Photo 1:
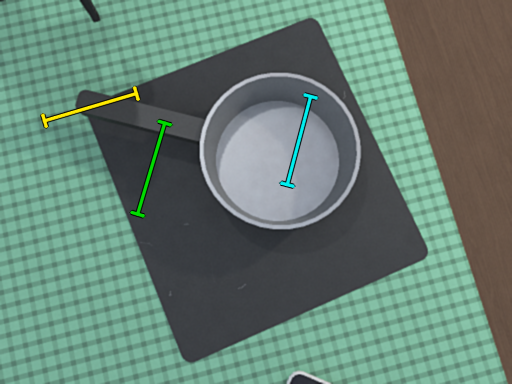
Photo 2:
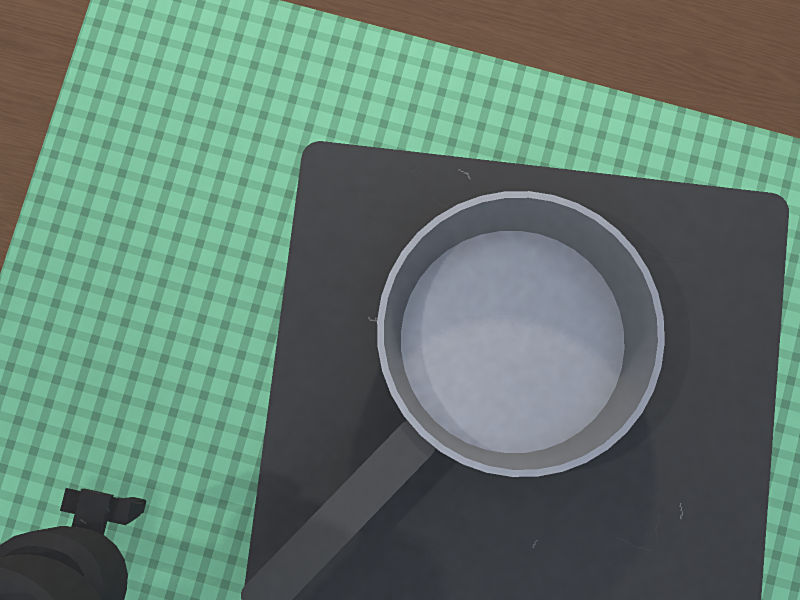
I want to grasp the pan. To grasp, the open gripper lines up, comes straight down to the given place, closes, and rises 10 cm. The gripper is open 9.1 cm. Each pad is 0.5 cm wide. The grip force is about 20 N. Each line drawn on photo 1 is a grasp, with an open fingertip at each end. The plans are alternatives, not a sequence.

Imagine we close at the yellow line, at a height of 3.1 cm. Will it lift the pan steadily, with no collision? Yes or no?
No

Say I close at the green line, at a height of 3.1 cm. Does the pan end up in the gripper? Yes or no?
No
